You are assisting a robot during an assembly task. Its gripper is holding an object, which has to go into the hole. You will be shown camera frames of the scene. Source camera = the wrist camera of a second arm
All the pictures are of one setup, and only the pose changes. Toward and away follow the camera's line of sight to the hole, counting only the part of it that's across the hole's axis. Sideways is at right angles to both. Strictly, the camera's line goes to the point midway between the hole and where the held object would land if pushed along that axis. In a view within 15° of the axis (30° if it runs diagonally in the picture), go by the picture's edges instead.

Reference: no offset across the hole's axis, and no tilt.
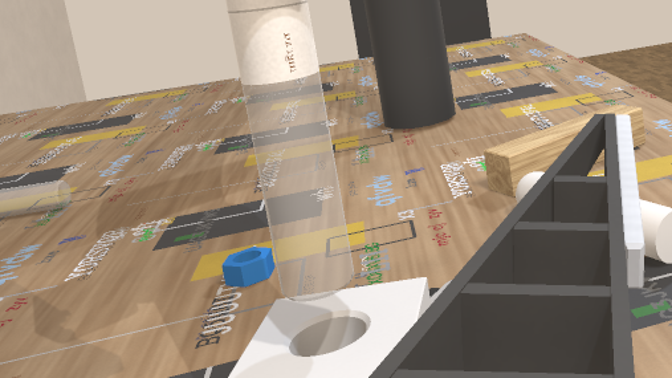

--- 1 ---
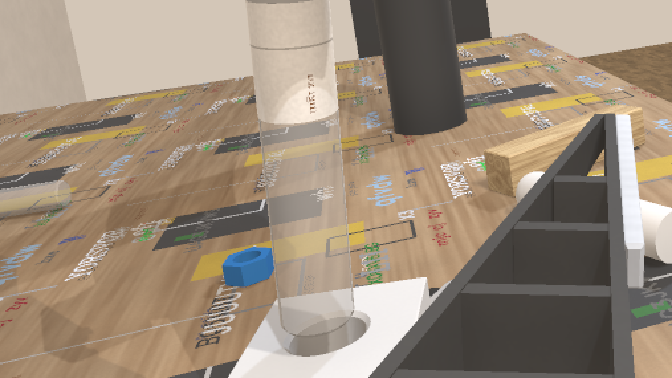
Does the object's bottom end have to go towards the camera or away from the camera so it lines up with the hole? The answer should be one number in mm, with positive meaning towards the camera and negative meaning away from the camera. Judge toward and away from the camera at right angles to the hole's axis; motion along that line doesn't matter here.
-2.0

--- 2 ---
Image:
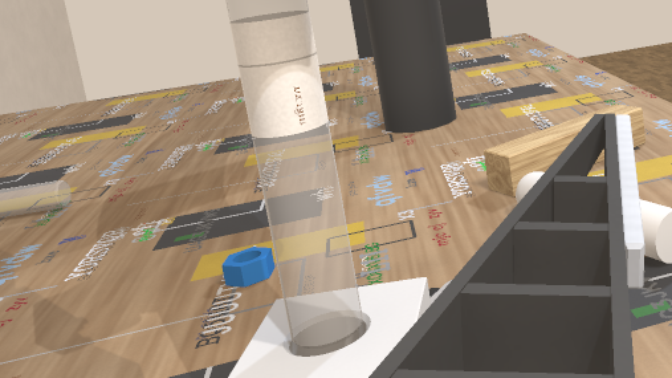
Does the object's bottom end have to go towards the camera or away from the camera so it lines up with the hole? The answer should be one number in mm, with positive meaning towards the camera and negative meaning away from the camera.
0.0

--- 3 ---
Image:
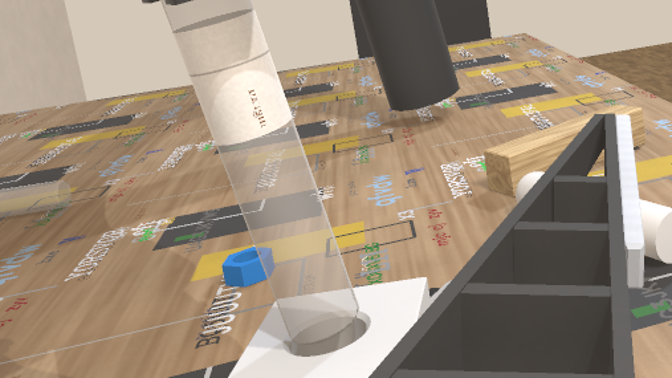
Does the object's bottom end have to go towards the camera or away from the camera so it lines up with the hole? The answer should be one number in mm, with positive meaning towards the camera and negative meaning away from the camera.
-0.1

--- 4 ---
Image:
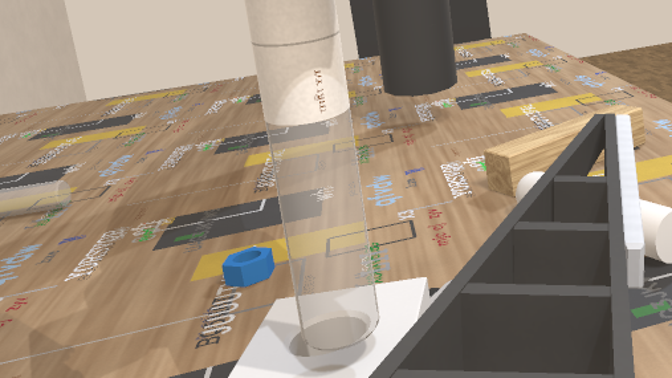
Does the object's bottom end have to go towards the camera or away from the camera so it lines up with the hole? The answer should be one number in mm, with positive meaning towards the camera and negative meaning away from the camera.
-13.1

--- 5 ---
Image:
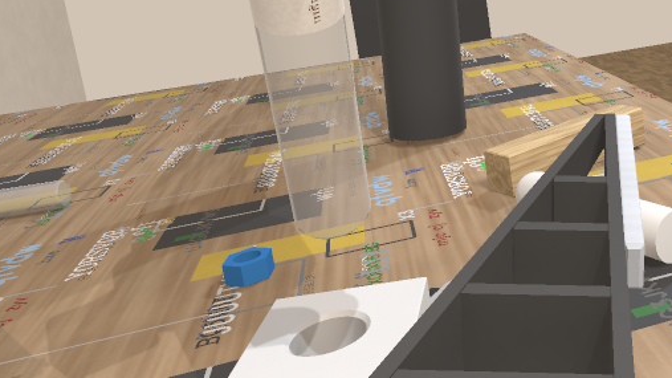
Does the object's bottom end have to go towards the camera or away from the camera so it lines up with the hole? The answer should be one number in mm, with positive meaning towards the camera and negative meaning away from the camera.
-7.4

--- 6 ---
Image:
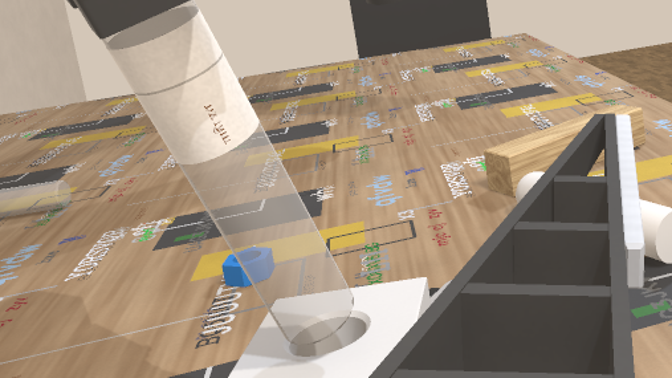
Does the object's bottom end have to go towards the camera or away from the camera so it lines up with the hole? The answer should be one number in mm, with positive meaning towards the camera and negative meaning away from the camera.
-6.1

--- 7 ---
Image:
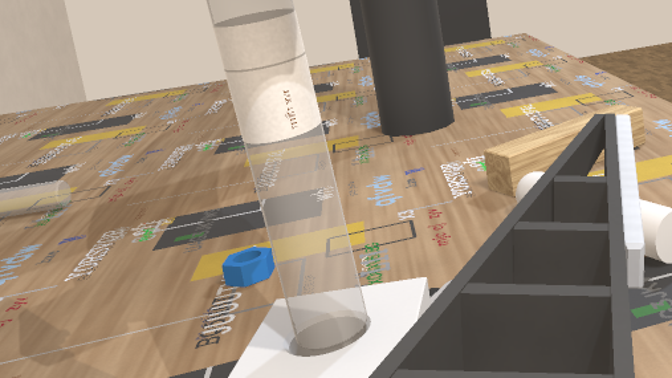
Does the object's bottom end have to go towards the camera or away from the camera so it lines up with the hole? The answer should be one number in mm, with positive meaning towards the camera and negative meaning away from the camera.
-2.2
